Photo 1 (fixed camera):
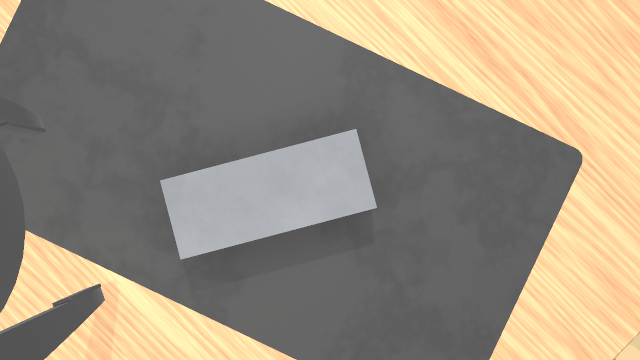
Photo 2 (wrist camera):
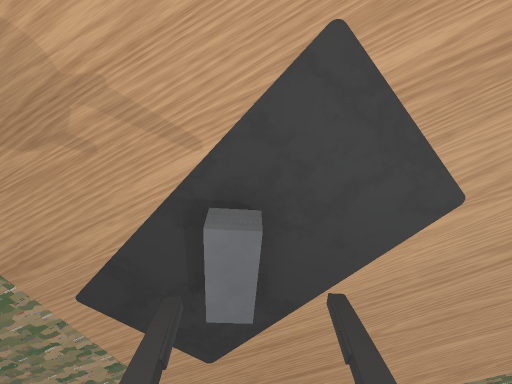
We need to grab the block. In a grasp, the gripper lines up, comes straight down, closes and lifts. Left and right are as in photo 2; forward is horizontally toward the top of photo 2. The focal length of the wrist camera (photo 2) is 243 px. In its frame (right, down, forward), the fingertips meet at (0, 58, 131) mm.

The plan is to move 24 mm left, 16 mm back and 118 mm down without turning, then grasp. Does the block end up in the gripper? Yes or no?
No
